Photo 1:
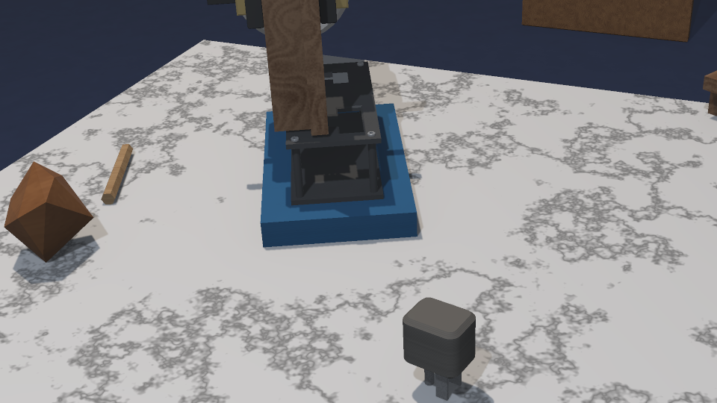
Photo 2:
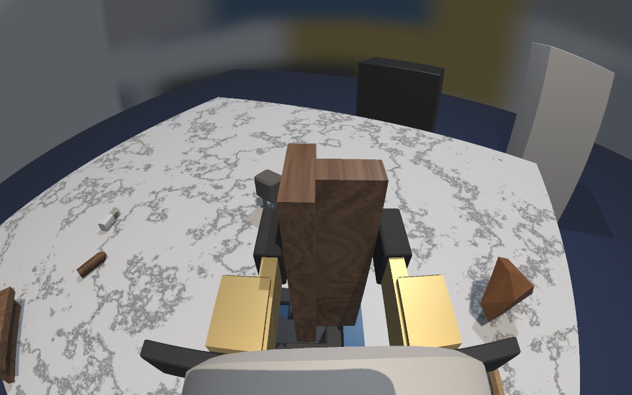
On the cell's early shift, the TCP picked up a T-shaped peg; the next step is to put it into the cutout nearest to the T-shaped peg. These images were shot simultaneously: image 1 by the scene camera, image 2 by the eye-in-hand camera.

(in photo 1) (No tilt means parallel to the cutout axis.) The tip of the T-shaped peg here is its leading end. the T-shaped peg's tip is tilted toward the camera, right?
yes
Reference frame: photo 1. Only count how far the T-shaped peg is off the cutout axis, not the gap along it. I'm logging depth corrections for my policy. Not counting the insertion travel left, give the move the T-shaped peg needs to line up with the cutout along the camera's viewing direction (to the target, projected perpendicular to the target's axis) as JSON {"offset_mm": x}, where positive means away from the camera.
{"offset_mm": 7.8}
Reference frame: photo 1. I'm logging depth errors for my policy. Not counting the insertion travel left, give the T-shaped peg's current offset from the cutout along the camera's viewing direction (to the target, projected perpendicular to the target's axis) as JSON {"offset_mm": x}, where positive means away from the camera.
{"offset_mm": -7.8}
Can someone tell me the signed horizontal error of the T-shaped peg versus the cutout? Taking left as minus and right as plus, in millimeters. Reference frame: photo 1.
-19.5 mm
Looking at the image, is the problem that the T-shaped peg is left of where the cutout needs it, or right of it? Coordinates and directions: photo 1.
It's left of it.
